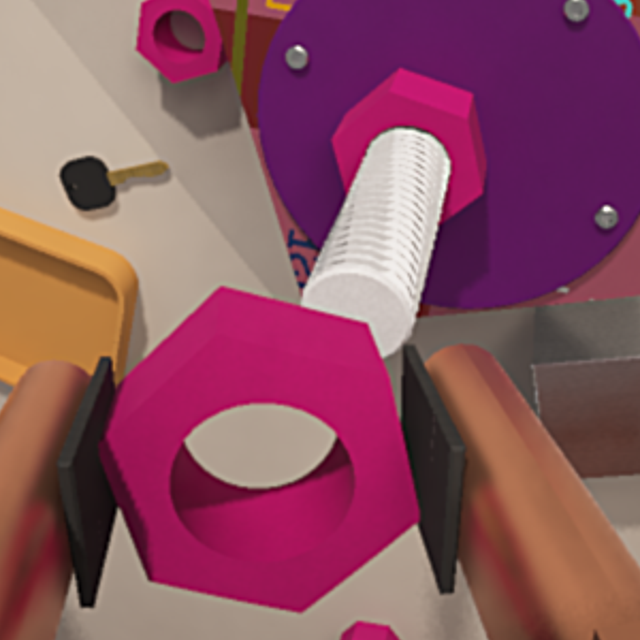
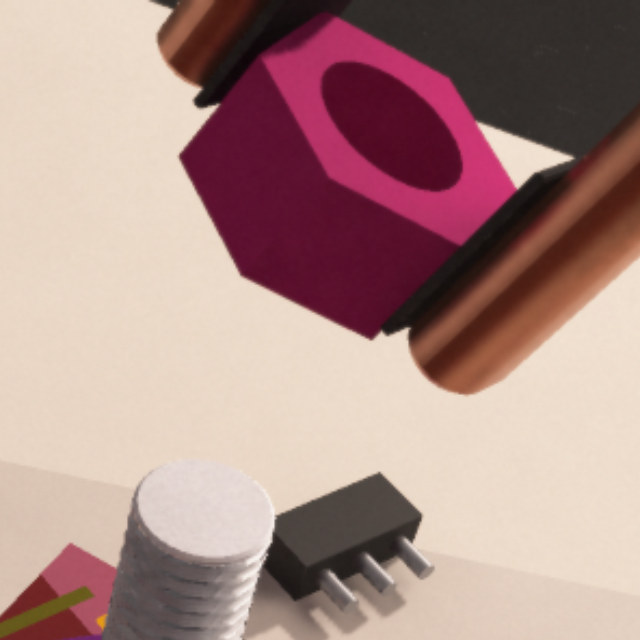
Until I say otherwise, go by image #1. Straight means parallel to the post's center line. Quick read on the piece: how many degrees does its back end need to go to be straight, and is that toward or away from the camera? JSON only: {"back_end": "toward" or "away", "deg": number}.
{"back_end": "away", "deg": 21}

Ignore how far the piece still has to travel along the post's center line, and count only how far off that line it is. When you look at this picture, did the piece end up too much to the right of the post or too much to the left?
left

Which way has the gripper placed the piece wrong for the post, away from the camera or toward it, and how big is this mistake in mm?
Toward the camera, 9.5 mm.

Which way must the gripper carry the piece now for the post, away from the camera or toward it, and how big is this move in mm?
Away from the camera, 9.5 mm.

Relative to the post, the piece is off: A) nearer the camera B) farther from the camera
A

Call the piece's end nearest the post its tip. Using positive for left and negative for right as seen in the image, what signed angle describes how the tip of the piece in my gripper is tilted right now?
12°

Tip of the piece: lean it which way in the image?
Right

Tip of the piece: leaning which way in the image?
Left
